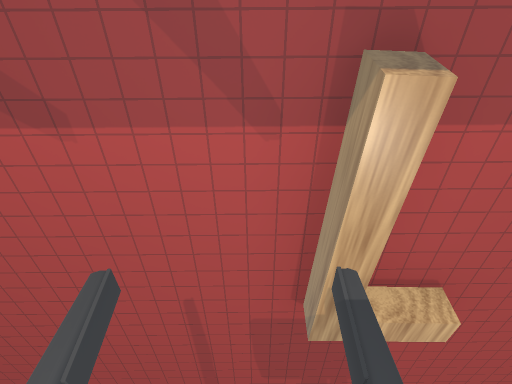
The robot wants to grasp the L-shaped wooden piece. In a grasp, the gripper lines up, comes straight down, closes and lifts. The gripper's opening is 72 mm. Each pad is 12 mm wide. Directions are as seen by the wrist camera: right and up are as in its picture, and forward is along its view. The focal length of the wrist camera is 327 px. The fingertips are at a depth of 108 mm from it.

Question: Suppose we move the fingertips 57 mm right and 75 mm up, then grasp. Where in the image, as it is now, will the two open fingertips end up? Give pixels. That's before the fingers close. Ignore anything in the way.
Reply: [288, 52] and [504, 50]

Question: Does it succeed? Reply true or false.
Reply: true
